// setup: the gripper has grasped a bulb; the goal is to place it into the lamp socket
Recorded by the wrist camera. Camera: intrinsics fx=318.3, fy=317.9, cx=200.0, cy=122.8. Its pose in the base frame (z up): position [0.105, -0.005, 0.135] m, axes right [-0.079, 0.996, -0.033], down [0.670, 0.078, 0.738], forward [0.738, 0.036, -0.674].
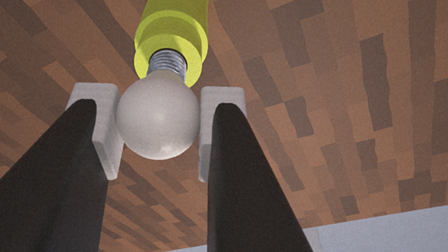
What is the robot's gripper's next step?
It's lined up and straight, so slide it straight in.
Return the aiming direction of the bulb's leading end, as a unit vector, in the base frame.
[0.11, -0.01, -0.99]
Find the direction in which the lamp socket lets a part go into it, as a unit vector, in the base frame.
[0.11, -0.01, -0.99]
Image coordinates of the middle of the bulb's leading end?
(168, 65)
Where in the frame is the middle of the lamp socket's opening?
(168, 65)
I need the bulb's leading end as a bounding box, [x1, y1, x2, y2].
[149, 49, 186, 80]
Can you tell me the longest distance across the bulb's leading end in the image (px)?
36 px
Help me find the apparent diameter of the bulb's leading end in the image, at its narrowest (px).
31 px
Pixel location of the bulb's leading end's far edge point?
(165, 80)
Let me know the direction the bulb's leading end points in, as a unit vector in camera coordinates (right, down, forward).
[0.01, -0.66, 0.75]
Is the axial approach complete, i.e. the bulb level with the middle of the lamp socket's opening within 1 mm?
Yes
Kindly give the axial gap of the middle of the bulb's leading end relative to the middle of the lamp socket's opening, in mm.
0.2 mm
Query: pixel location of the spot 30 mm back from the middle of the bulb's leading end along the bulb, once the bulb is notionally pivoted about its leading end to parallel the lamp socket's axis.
(157, 129)
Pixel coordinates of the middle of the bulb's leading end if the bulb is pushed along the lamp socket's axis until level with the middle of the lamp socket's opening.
(168, 65)
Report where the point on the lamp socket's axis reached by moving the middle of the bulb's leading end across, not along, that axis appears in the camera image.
(168, 65)
